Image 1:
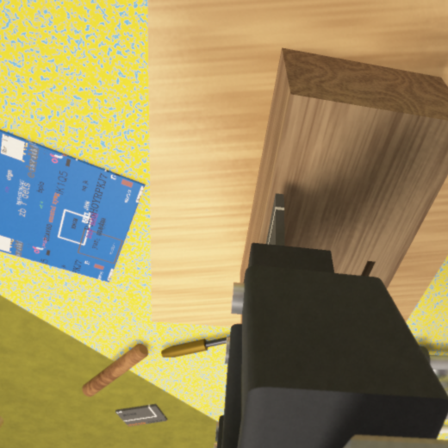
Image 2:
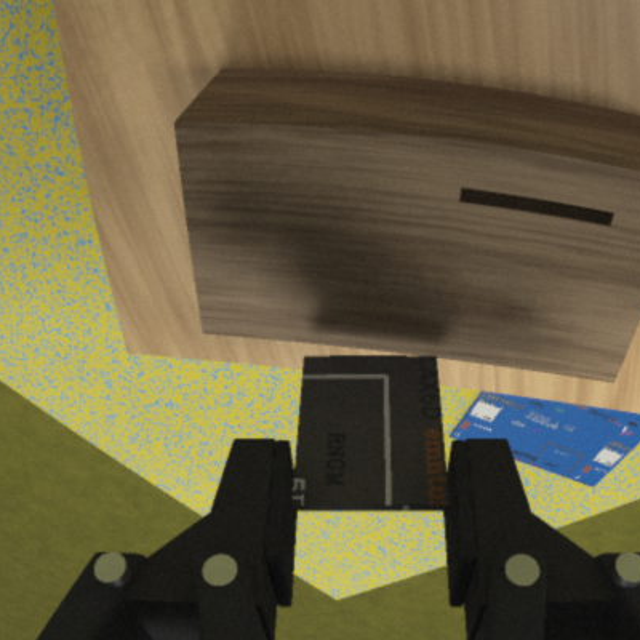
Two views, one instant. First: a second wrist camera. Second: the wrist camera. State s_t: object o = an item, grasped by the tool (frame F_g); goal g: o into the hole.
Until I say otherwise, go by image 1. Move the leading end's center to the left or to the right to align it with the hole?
right
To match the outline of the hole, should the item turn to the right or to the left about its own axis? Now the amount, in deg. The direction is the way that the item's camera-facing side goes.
right, 3°
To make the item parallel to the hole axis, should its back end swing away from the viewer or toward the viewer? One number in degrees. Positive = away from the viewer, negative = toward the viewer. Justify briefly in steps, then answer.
If it were straight, the item would be seen about 39° from end-on
It's seen about 45° from end-on
Its back end leans 45 - 39 = 6° away from the viewer, so its leading end points toward the viewer
Final answer: -6
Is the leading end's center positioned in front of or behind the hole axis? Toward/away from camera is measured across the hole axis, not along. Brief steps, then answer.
Image 1: leading end at x=272, y=228, hole at x=358, y=289
Image 2: leading end at x=370, y=358, hole at x=537, y=206
Let g be the gap along the axis, d the offset away from image 1's camera, and s the offset to the right in image 1
s ≈ -21.2 mm
In image 1 it looks -21.2 mm out along the axis: 0.74 g + 0.66 d + 0.06 s = -21.2
In image 2 it looks -33.6 mm across the axis (right is positive): 1.0 d - 0.06 s = -33.6
Solving: g = 4.2 mm, d = -34.9 mm
Final answer: in front
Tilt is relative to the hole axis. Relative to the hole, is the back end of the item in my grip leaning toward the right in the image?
No
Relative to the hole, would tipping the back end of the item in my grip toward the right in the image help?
Yes
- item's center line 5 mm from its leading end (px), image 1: x=272, y=242
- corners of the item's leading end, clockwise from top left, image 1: x=275, y=192, x=284, y=193, x=270, y=258, x=263, y=257
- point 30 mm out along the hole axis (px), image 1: x=378, y=366
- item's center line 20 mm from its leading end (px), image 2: x=370, y=446
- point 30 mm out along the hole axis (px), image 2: x=555, y=326
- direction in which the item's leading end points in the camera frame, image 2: [0.00, -0.82, 0.57]
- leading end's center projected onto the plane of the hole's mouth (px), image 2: x=373, y=342
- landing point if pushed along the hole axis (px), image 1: x=271, y=217
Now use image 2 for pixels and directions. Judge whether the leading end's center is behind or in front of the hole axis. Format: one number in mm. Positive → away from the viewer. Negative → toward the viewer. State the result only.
30.8
